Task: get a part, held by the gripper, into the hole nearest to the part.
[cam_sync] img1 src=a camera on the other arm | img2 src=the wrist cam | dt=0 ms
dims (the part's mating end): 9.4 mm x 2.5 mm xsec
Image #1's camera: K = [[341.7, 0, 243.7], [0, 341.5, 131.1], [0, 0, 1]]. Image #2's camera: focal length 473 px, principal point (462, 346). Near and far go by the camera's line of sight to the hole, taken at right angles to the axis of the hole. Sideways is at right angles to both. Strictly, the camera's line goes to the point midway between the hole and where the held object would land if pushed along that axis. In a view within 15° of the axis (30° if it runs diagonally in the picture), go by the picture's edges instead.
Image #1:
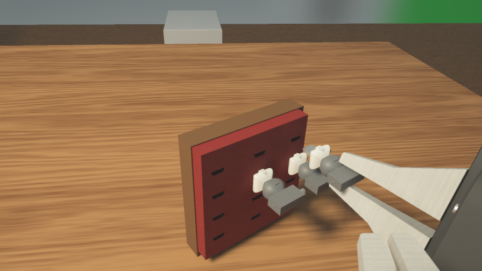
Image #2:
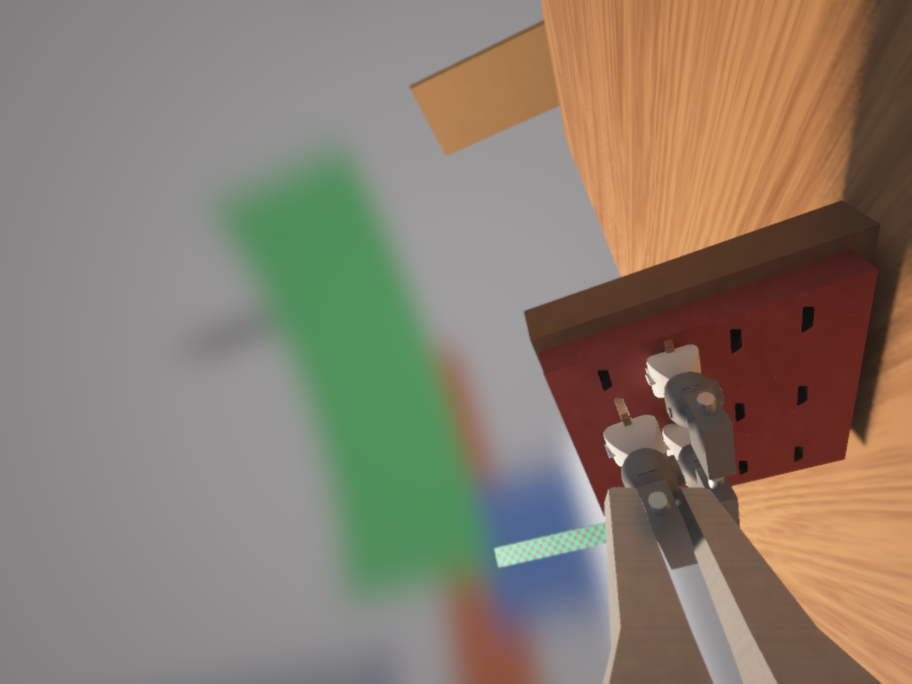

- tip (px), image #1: (306, 147)
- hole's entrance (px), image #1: (295, 138)
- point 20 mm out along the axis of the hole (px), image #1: (316, 151)
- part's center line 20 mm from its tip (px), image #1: (327, 162)
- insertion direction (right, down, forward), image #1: [-0.60, -0.43, 0.67]
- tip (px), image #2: (620, 404)
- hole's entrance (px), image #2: (605, 379)
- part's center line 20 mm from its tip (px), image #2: (644, 464)
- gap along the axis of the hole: 0.0113 m
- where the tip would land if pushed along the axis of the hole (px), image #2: (610, 377)
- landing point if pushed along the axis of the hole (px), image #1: (295, 140)
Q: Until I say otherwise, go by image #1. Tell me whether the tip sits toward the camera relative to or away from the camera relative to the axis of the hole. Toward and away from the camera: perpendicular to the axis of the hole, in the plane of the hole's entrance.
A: away
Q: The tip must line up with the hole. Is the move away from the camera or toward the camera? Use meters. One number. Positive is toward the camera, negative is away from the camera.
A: +0.0010
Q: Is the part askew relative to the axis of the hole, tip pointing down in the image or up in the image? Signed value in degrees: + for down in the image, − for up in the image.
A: -3
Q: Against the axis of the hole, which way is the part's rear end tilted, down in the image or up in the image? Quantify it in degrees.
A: down, 3°
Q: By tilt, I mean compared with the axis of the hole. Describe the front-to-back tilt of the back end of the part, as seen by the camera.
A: Leaning toward the camera
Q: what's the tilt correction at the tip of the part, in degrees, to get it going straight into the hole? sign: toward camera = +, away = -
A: +3°
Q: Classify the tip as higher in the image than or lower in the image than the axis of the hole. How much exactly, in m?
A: lower, 0.0011 m
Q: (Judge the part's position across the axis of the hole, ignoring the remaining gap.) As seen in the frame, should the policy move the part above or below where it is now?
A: Above
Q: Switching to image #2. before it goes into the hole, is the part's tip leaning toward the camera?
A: yes
